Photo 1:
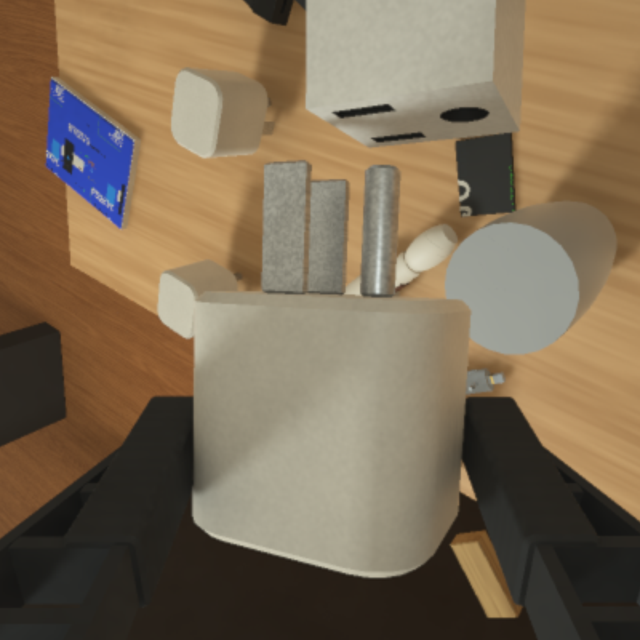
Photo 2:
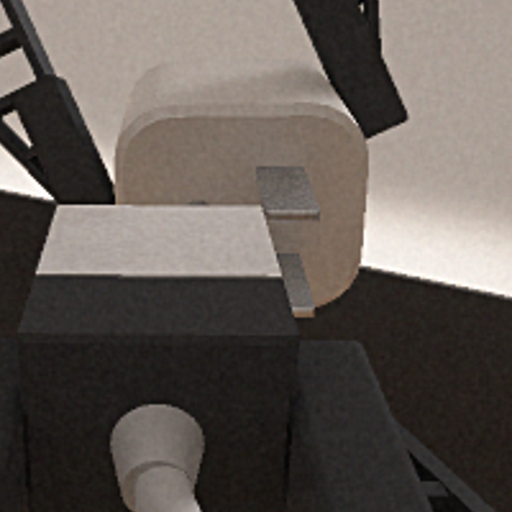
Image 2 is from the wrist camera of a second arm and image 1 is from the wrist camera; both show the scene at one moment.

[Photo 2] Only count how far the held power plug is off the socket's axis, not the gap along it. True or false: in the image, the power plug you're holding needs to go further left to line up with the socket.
True

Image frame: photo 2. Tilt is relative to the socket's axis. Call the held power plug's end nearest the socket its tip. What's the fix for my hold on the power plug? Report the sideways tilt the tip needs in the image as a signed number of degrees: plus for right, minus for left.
1.6°

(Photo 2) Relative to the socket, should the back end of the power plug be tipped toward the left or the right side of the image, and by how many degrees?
Toward the left side, 1.6 degrees
